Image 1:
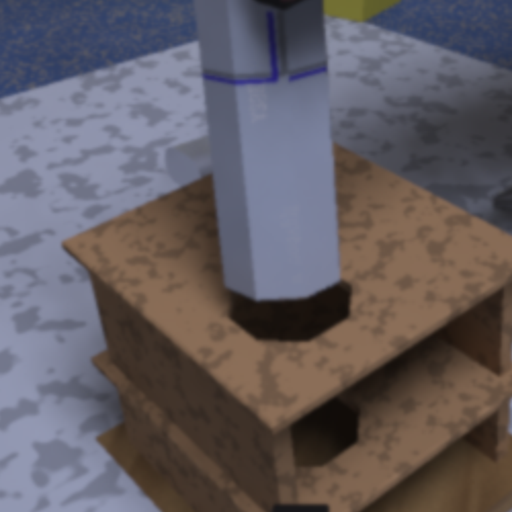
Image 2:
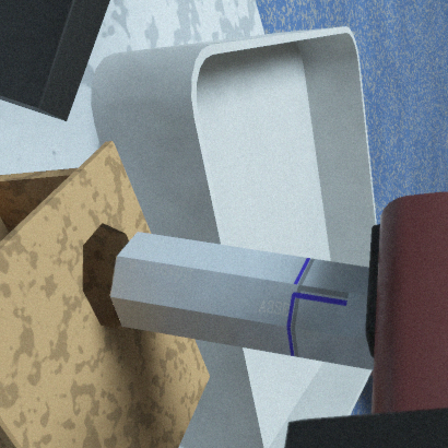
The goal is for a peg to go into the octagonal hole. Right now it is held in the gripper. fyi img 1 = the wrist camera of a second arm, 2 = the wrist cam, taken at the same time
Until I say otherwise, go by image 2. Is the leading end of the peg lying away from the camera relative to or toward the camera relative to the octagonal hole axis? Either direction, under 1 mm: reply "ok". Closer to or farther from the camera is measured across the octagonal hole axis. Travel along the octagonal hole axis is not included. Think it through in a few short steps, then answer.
Image 2: tip at (138, 280), octagonal hole at (113, 277)
Image 1: tip at (283, 276), octagonal hole at (290, 301)
Let g be the gap along the axis, d the offset away from image 2's camera, and s the offset downward in image 2
s ≈ 0.8 mm
In image 2 it looks 3.8 mm out along the axis: 0.86 g + 0.51 d = 3.8
In image 1 it looks -0.6 mm across the axis (right is positive): -1.0 d - 0.04 s = -0.6
Solving: g = 4.1 mm, d = 0.6 mm
Answer: ok
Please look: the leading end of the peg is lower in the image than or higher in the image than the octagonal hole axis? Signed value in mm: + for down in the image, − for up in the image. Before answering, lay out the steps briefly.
Tip at (138, 280), octagonal hole at (113, 277)
Gap along the axis ≈ 4.1 mm
Pushed straight in, it lands at (116, 282)
Its miss has a component of 4.6 px down in the image
Scale that way ≈ 5.79 px/mm
Offset = 4.6 / 5.79 = 0.8 mm
Answer: 0.8
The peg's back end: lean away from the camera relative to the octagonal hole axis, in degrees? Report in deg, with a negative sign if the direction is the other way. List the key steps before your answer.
If it were straight, the peg would be seen about 61° from end-on
It's seen about 60° from end-on
Its back end leans 61 - 60 = 1° toward the camera, so its tip points away from the camera
Answer: -1
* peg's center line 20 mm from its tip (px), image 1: (272, 142)
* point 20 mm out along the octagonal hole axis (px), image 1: (278, 184)
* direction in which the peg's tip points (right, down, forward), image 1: [0.06, 0.93, 0.35]
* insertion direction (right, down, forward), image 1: [0.06, 0.84, 0.54]
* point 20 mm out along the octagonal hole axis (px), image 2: (223, 269)
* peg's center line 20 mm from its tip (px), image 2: (247, 298)
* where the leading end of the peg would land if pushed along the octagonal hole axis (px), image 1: (286, 298)
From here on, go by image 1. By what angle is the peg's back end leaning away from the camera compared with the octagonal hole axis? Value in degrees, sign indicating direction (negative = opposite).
12
